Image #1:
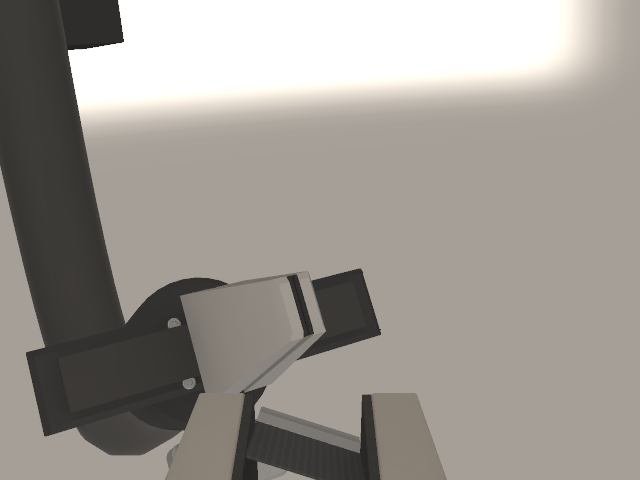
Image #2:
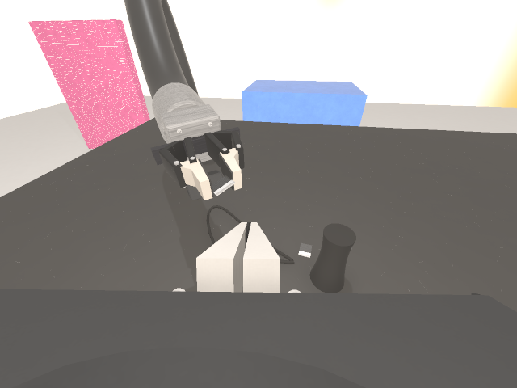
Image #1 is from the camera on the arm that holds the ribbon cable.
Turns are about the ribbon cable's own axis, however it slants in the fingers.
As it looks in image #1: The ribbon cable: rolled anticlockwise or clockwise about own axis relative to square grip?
clockwise
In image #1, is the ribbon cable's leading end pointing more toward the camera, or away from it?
away
